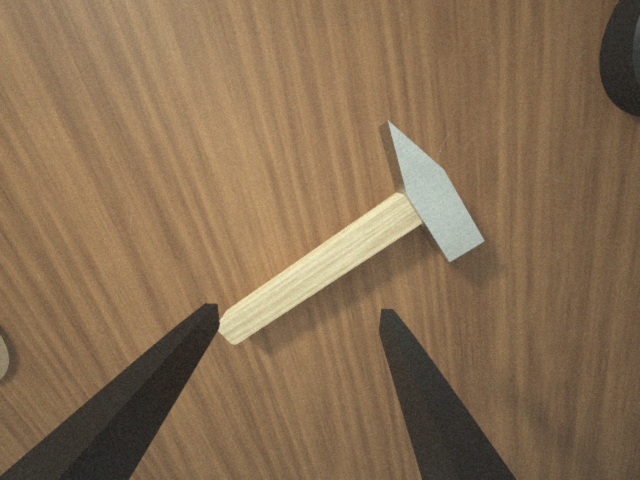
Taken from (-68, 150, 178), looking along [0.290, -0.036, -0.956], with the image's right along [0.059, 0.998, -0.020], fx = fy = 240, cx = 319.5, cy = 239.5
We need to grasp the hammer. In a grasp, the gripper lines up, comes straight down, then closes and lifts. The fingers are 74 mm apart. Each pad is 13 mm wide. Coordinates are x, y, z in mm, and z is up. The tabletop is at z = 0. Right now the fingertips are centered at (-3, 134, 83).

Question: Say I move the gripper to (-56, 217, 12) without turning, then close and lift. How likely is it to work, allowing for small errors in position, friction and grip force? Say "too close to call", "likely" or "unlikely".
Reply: likely

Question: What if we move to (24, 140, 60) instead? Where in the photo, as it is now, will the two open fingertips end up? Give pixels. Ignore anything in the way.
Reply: (253, 331) and (380, 335)

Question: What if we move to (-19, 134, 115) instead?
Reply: (167, 327) and (402, 335)

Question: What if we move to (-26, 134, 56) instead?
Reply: (232, 248) and (369, 251)

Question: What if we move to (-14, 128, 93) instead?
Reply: (187, 304) and (369, 310)
